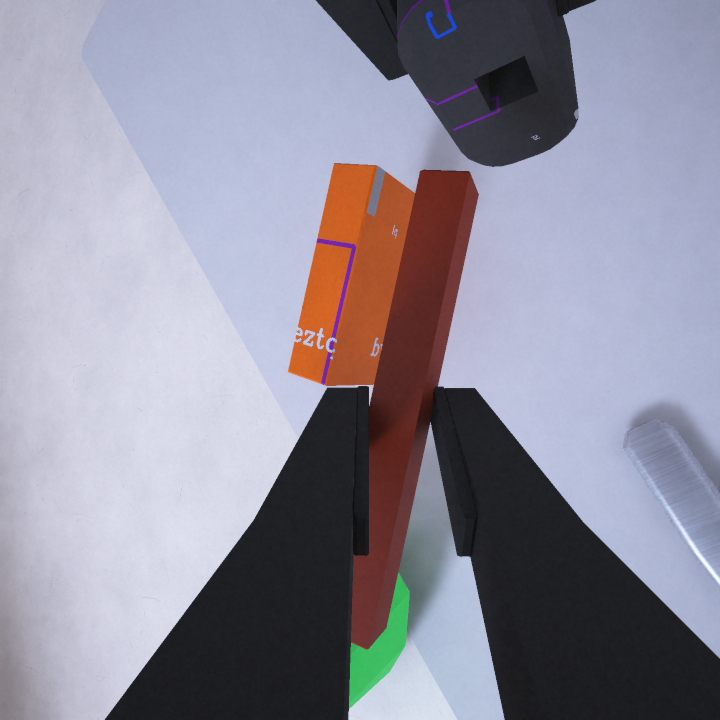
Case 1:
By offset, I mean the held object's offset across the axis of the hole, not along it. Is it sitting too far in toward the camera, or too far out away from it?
Too far in toward the camera
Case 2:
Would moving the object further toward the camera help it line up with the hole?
No
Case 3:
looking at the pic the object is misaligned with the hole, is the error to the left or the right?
to the left
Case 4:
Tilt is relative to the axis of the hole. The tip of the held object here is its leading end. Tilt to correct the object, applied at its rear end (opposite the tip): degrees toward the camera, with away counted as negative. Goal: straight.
11.0°
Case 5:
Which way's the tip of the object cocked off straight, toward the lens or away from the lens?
Toward
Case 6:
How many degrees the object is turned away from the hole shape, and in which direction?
12.1° clockwise
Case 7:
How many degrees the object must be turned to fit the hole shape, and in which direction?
12.1° counterclockwise
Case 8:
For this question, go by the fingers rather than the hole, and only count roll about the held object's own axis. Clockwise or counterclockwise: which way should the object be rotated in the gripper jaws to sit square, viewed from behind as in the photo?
Clockwise
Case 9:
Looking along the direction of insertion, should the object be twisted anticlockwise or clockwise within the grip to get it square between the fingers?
clockwise
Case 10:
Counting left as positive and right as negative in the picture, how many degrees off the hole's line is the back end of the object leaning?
14.8°
